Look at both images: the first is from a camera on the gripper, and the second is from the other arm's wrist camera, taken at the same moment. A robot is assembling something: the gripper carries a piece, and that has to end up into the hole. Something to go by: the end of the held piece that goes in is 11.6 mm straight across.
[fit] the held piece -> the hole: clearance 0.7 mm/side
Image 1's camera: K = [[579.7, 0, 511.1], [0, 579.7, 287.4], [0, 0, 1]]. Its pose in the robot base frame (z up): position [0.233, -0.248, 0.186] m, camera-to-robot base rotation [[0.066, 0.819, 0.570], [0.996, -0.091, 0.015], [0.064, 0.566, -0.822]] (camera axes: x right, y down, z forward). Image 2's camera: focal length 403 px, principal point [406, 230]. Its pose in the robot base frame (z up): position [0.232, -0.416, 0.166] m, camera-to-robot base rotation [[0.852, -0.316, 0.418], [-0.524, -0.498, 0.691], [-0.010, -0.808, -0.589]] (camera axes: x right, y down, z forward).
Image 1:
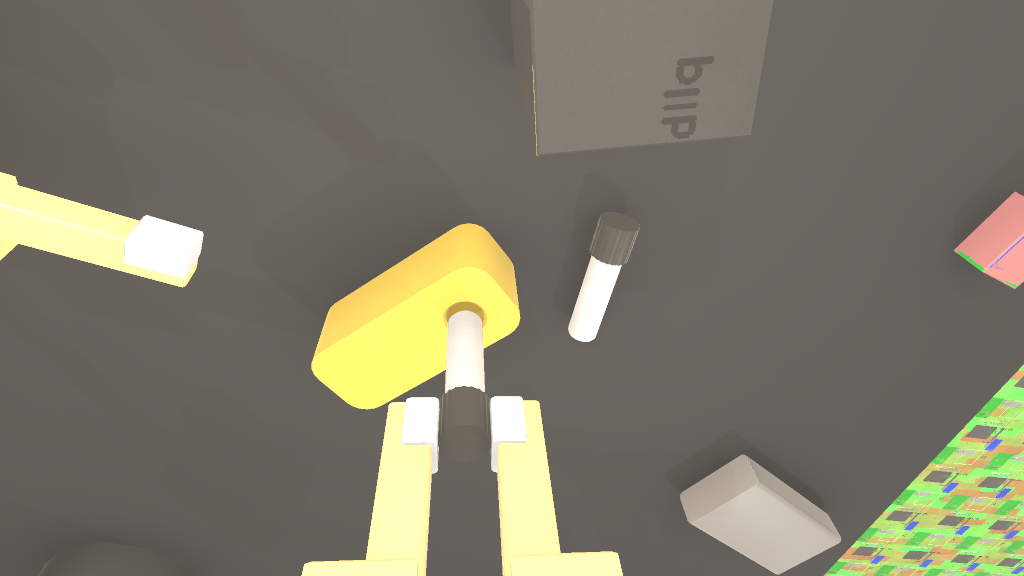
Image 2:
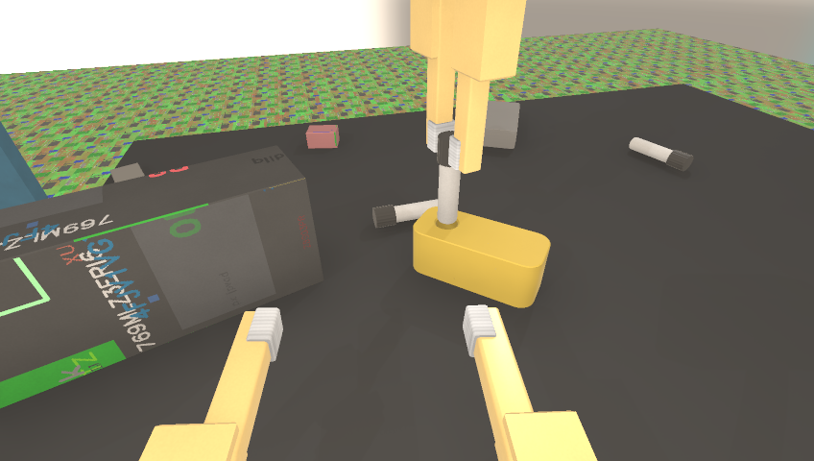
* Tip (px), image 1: [465, 323]
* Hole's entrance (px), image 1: [465, 318]
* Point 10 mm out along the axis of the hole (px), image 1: [465, 337]
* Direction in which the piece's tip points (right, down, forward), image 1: [-0.06, -0.57, 0.82]
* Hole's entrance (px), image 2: [446, 222]
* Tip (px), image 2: [447, 219]
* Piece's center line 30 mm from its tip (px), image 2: [449, 173]
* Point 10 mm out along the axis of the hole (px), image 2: [447, 207]
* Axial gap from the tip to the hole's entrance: 2.3 mm
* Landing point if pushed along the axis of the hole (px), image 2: [446, 222]
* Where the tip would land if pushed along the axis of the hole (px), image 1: [465, 318]
